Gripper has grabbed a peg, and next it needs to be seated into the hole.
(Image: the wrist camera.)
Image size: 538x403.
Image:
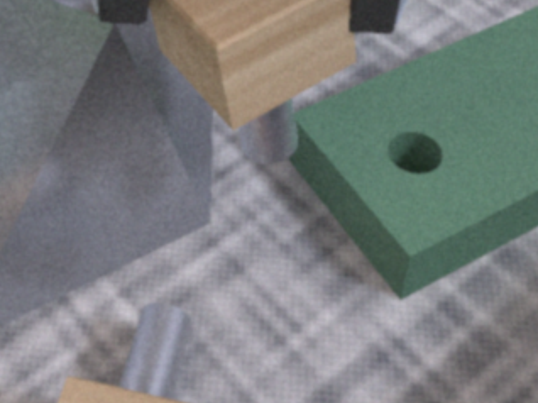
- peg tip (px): [269, 142]
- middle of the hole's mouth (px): [415, 152]
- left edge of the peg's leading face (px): [242, 140]
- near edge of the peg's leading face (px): [265, 164]
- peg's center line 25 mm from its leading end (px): [248, 16]
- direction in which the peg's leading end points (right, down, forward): [0.17, 0.74, 0.65]
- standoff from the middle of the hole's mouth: 25.5 mm
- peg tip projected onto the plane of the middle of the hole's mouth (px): [265, 241]
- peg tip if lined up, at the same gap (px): [436, 51]
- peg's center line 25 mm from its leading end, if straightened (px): [275, 18]
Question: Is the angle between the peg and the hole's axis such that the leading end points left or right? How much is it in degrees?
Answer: right, 8°
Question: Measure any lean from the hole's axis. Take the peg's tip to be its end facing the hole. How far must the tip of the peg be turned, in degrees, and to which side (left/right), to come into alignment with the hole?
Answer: 8 degrees, left
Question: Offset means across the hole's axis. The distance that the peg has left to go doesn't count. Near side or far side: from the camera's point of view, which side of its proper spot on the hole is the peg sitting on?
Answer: Near side
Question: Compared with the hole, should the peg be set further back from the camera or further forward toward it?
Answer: Further back
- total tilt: 8°
